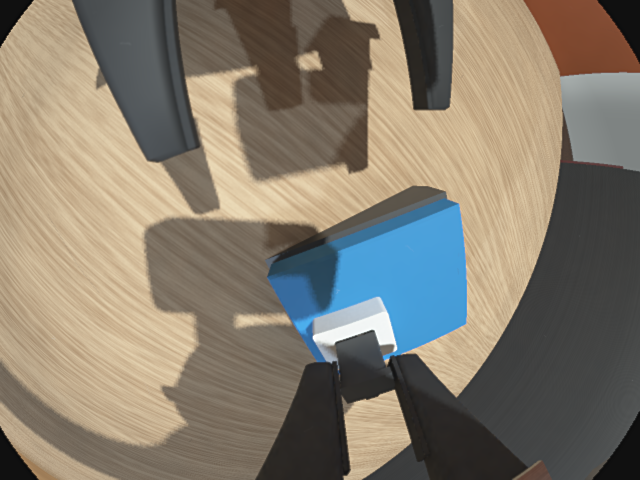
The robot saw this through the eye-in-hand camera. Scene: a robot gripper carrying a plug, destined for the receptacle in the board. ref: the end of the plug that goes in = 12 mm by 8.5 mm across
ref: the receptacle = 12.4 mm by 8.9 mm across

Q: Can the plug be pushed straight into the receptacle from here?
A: Yes. It's lined up and straight, so push it straight in.
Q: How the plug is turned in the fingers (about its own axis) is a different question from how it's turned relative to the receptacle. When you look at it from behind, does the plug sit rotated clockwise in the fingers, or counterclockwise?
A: counterclockwise
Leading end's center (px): (358, 345)
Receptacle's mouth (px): (357, 344)
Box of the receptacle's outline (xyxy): [333, 328, 380, 359]
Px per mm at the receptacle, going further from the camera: 2.1
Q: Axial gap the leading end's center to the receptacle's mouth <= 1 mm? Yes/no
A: Yes
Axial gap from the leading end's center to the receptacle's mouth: 0.0 cm
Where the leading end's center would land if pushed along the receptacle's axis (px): (357, 344)
